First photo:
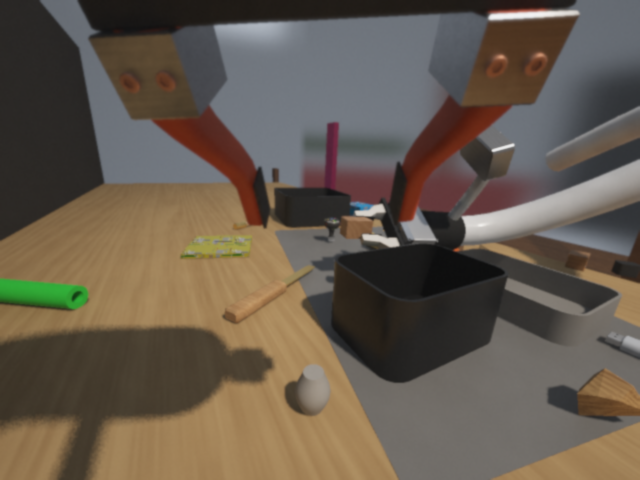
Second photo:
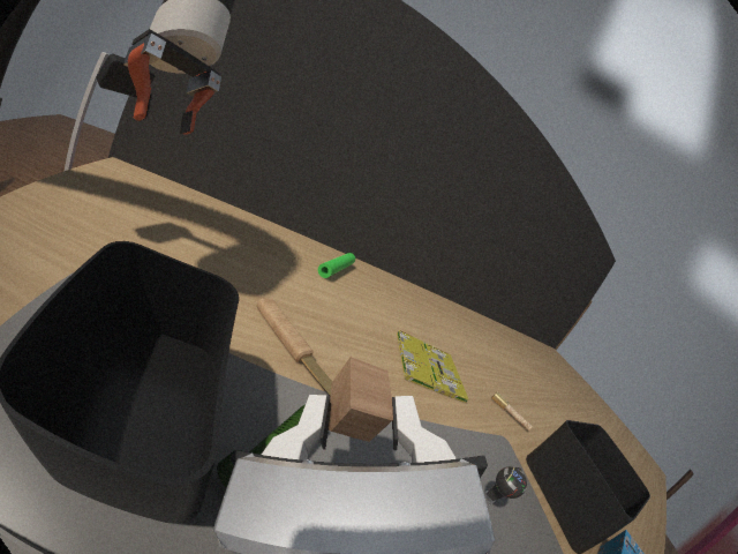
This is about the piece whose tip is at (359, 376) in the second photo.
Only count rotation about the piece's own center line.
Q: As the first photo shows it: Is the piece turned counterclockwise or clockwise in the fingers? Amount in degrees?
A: counterclockwise, 31 degrees

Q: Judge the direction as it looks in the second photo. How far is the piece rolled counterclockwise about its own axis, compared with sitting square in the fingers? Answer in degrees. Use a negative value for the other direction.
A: -31
